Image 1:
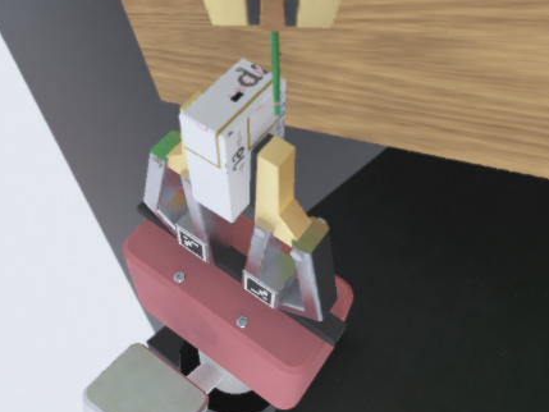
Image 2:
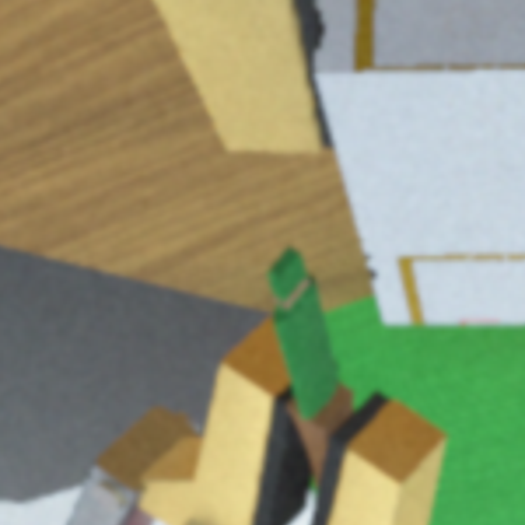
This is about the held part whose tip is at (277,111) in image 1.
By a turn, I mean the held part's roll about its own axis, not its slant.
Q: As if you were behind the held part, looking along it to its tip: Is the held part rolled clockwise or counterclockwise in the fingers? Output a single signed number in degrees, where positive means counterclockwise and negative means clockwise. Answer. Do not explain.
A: 0
